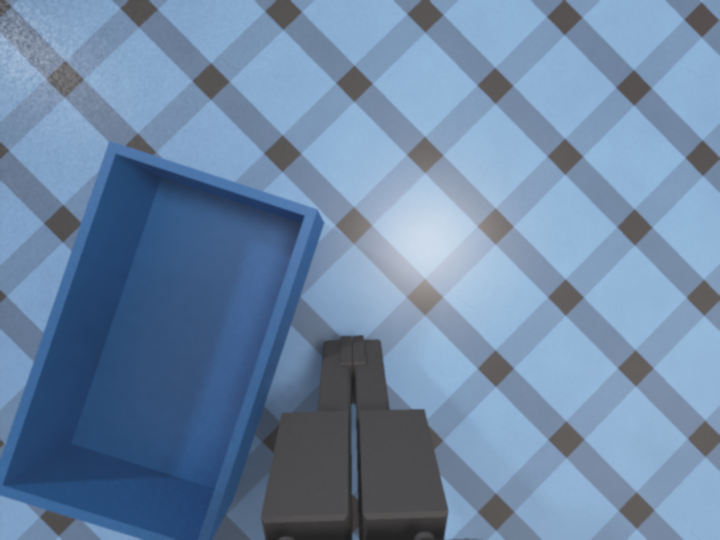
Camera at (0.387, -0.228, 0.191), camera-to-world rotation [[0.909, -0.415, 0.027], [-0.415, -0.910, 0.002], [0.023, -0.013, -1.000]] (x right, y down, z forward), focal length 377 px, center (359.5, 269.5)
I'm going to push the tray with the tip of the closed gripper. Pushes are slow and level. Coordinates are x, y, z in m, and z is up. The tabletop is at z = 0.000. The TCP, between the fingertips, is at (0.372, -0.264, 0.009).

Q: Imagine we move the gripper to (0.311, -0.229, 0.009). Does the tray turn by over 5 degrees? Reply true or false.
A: false

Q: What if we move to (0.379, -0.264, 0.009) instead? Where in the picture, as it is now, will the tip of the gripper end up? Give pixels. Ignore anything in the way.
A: (364, 349)

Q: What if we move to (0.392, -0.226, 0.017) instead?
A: (358, 265)
